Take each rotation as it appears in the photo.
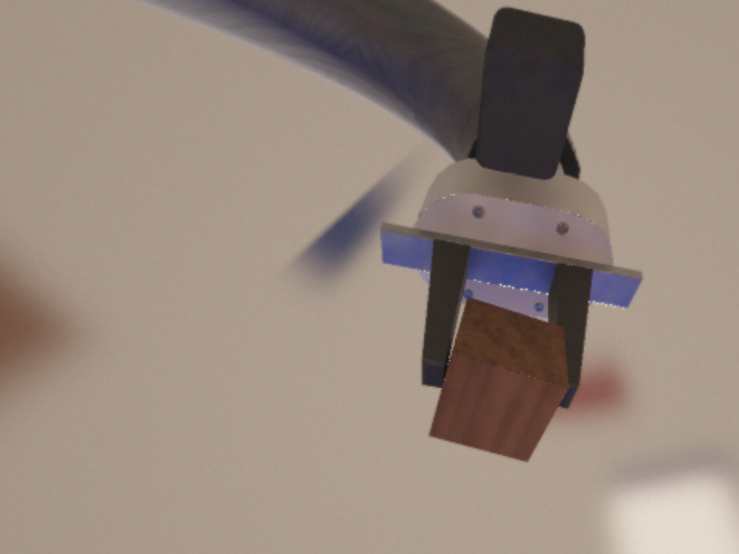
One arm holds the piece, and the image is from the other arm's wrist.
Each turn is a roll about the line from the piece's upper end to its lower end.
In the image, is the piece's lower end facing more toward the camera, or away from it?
Toward
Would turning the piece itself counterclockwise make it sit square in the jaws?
Yes
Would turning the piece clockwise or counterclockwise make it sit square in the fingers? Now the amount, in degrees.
Counterclockwise, 8 degrees
